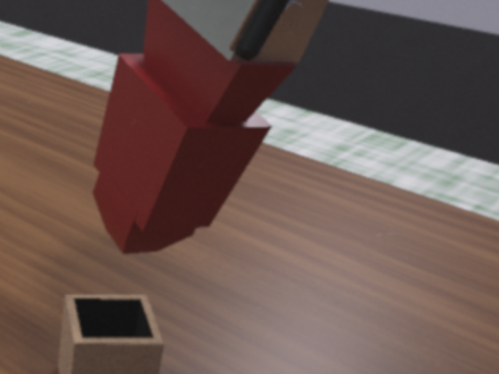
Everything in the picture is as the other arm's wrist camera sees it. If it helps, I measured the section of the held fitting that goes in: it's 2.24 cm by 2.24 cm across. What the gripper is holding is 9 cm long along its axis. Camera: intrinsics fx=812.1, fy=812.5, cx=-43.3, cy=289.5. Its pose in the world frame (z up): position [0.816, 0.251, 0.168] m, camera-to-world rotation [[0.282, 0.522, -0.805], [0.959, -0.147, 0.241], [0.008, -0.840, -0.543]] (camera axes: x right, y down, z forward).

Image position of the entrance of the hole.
(112, 317)
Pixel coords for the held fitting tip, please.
(131, 240)
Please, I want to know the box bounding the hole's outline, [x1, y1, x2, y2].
[73, 298, 154, 338]
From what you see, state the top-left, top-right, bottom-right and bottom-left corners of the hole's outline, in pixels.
(73, 298), (140, 298), (154, 338), (81, 338)
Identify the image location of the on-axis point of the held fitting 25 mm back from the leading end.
(159, 171)
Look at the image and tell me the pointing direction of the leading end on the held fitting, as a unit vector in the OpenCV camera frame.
[-0.18, 0.74, 0.65]
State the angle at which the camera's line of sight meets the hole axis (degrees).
56
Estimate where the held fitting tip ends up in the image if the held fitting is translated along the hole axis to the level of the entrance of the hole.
(119, 322)
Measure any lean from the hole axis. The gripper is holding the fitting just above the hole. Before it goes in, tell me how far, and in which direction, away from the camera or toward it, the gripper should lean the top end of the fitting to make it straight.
6 degrees, away from the camera
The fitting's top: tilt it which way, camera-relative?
Away from the camera.
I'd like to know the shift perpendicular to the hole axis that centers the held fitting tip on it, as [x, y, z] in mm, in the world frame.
[-3.2, -0.9, 0.0]
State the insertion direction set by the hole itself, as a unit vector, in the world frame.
[0.00, 0.00, -1.00]
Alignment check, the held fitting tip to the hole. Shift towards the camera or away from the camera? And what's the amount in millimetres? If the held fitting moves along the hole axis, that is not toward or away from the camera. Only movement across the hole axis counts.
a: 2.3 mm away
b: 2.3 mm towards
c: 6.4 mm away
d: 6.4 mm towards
a
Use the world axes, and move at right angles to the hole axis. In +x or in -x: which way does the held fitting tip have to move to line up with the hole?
-x
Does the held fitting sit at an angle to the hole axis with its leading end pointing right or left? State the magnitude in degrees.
11° left
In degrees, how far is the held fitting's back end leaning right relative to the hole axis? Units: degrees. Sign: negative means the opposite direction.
11
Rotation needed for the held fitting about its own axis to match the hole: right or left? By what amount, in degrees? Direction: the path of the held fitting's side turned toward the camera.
19° left
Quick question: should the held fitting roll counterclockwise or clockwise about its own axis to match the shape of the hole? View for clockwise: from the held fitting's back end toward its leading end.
clockwise
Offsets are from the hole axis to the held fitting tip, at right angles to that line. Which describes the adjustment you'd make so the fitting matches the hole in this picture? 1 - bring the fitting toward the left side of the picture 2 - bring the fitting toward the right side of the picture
1
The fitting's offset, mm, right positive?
2.4 mm
